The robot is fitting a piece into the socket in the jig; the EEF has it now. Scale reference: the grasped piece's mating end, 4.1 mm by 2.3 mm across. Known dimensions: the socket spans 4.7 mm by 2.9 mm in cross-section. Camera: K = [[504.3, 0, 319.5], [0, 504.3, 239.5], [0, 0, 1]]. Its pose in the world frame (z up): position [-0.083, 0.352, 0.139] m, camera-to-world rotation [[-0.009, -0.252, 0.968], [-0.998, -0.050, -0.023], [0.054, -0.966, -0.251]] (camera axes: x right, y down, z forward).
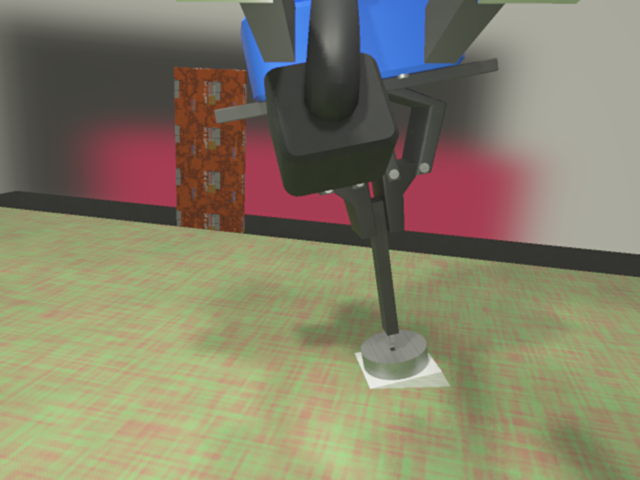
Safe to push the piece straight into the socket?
Not yet. Tilt the piece's back end 2° away from the camera, pivoting on its tip. Shift the piece 1.2 mm toward the camera. Then push it straight in.
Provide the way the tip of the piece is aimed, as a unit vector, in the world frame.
[0.07, -0.21, -0.97]
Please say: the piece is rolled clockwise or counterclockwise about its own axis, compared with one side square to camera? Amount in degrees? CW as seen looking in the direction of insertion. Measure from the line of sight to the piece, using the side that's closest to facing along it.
Unclear from this view: probably between 11° clockwise and 51° counterclockwise. I'd look again from closer, or from another side.
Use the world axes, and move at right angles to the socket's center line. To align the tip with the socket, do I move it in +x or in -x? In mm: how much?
-x, 1.2 mm
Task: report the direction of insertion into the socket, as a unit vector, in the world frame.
[0.03, -0.23, -0.97]
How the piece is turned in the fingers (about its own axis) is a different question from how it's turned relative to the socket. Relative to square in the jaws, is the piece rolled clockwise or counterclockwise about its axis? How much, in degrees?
Can't tell exactly from this view: somewhere between 12° clockwise and 50° counterclockwise. A closer look or another angle would help.
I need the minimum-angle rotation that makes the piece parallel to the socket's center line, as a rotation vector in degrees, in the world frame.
[-1, 2, -1]
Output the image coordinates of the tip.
[392, 342]
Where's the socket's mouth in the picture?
[392, 348]
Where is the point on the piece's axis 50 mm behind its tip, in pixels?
[381, 258]
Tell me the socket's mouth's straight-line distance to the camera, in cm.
28.5 cm
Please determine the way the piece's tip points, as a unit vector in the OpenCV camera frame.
[0.16, 0.93, 0.32]
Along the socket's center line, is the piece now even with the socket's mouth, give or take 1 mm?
No
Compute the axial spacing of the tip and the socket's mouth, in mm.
3.0 mm
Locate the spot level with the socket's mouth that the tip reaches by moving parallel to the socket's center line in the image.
[392, 347]
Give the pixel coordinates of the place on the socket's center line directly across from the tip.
[392, 343]
